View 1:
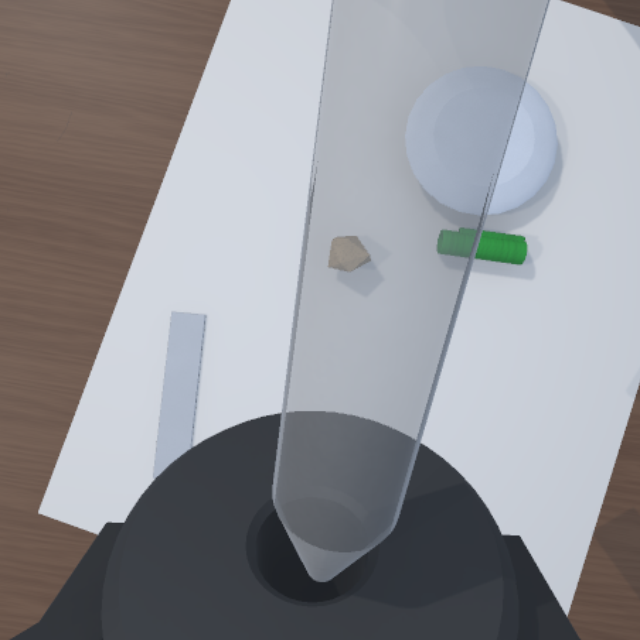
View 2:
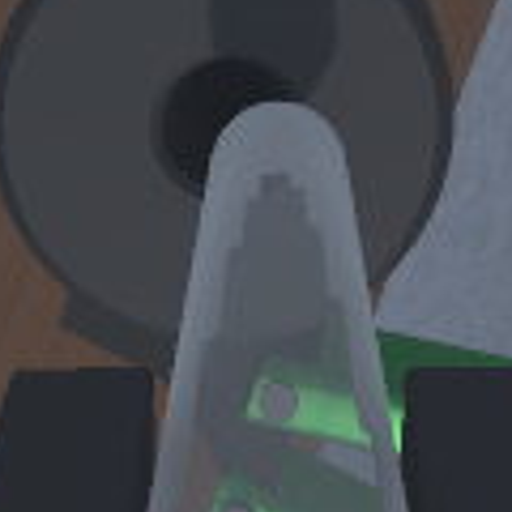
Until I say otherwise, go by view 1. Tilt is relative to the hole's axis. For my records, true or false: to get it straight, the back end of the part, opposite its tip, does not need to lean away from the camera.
True
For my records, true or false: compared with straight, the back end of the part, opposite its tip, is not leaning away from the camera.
False
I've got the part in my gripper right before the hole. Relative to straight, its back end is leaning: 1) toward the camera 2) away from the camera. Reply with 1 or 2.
2
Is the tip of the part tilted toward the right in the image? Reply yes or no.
no
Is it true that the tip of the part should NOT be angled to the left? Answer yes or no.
yes
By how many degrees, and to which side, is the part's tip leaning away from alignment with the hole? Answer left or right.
6 degrees, left
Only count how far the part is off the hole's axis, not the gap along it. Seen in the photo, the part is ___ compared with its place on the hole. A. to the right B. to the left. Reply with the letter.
A
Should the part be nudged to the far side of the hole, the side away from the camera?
Yes
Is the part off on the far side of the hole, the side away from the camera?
No
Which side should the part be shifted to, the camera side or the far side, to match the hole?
The far side, 5.2 mm.
